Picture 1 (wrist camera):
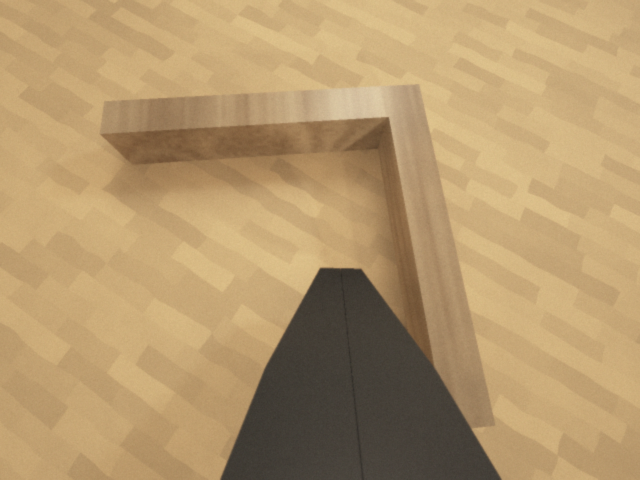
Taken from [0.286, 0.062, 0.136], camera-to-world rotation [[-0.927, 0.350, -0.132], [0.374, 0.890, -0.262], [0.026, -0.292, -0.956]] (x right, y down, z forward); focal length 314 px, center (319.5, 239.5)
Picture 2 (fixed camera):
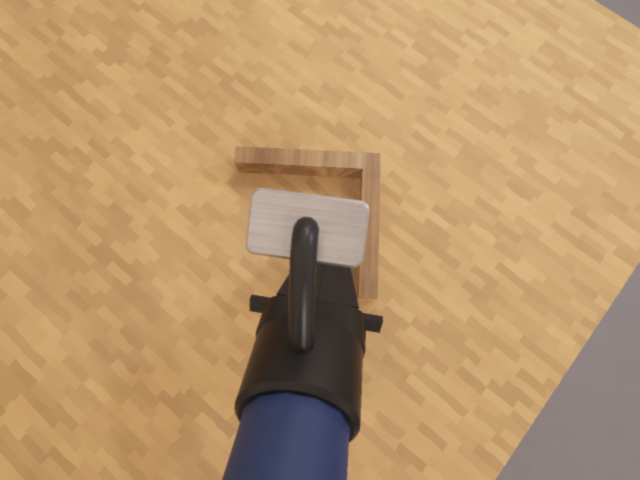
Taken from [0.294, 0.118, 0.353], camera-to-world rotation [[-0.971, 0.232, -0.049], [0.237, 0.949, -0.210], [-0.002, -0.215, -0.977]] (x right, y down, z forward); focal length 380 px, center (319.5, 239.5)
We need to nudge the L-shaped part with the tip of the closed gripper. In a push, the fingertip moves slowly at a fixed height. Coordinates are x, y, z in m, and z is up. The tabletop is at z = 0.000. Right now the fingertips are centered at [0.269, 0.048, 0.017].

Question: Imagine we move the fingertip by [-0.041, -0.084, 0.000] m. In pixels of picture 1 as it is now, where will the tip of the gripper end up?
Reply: [349, 84]

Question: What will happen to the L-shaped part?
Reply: It slides along with almost no turn.

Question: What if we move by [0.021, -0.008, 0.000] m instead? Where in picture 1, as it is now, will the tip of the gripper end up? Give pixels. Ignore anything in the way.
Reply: [280, 282]
